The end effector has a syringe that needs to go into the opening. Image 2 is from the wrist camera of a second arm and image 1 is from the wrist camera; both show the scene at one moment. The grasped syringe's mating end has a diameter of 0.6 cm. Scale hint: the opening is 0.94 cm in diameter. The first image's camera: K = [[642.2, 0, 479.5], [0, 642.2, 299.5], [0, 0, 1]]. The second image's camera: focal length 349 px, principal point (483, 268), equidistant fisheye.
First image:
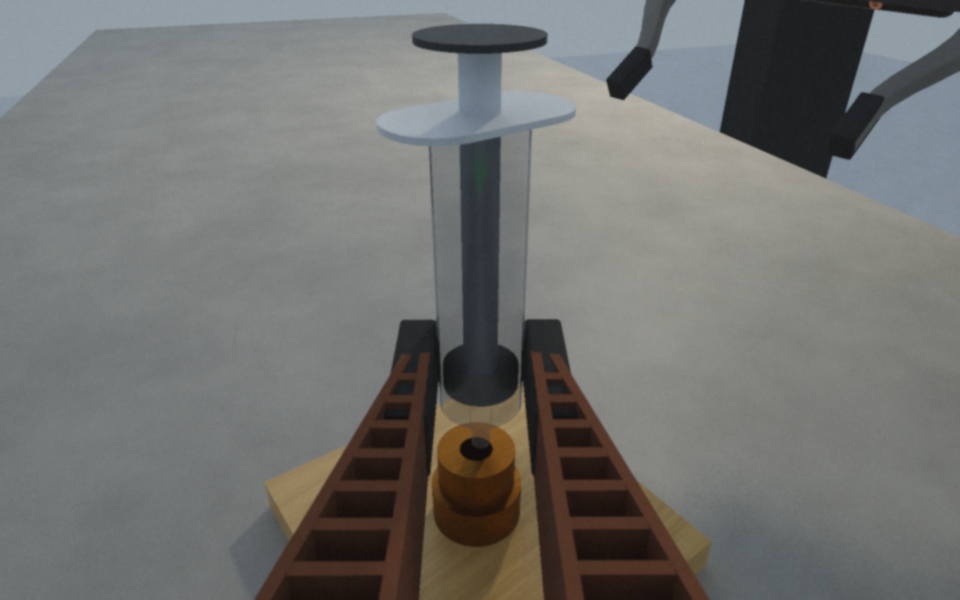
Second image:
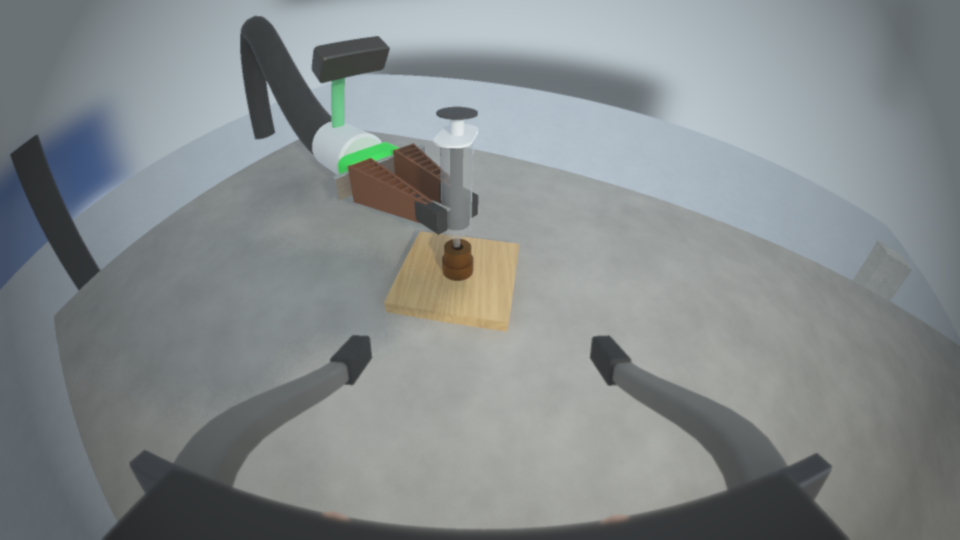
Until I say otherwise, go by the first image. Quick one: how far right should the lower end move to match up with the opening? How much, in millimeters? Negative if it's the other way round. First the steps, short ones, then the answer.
Lower end at (480, 442), opening at (476, 448)
Gap along the axis ≈ 2.2 mm
Pushed straight in, it lands at (480, 448)
Its miss has a component of 4.7 px right
Scale that way ≈ 3.6 px/mm
Offset = 4.7 / 3.6 = 1.3 mm
So: -1.3

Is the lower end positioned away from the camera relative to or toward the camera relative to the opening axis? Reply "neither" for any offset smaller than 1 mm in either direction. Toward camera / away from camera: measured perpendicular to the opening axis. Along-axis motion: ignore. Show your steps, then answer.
The first image: lower end at (480, 442), opening at (476, 448)
The second image: lower end at (456, 245), opening at (457, 246)
Let g be the gap along the axis, d the offset away from the first image's camera, and s the offset to the right in the first image
s ≈ 1.3 mm
In the first image it looks 1.8 mm out along the axis: 0.72 g + 0.7 d = 1.8
In the second image it looks 1.1 mm out along the axis: 0.79 g - 0.45 d - 0.41 s = 1.1
Solving: g = 2.2 mm, d = 0.3 mm
So: neither
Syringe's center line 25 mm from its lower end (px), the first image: (480, 369)
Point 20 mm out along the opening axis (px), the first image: (475, 392)
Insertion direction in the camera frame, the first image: [0.00, 0.86, 0.51]
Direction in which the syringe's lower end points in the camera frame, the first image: [0.00, 0.86, 0.51]
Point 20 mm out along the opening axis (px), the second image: (457, 225)
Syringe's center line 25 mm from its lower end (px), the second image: (456, 218)
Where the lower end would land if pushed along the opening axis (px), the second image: (456, 247)
